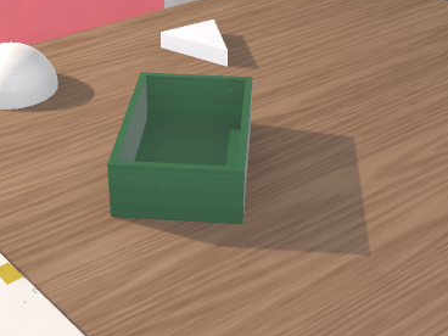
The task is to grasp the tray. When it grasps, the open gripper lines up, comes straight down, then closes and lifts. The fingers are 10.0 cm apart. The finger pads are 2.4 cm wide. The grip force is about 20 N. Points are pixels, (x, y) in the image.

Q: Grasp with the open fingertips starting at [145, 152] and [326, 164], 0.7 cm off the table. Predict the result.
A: A finger hits the tray on the way in.
